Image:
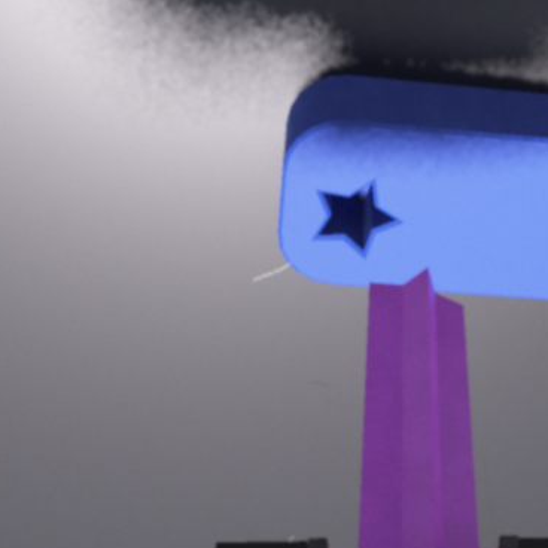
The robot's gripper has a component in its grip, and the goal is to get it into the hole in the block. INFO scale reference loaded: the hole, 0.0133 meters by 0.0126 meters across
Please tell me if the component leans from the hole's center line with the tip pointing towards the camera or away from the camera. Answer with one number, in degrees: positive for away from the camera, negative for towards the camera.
-4
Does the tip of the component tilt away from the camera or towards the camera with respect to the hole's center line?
Towards
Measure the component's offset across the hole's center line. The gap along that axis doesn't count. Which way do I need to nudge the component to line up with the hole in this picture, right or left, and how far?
Left, 7.4 mm
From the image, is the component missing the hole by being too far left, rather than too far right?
No
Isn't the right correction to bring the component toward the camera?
No
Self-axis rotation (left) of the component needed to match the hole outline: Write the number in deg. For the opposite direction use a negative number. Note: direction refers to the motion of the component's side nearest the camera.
-8
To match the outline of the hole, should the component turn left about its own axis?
No
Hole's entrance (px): (354, 218)
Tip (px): (411, 305)
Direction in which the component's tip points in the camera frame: [-0.03, -0.59, 0.81]
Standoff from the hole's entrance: 42.7 mm
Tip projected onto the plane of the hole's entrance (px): (397, 145)
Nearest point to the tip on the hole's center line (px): (358, 389)
